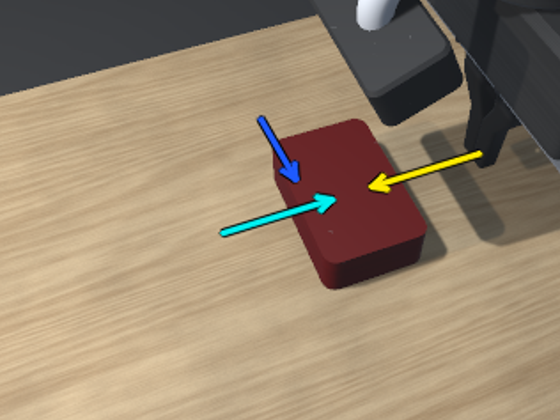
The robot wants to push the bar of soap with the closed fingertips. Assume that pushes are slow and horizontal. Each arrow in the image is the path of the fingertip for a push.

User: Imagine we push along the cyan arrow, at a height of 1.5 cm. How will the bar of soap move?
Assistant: It slides along with almost no turn.
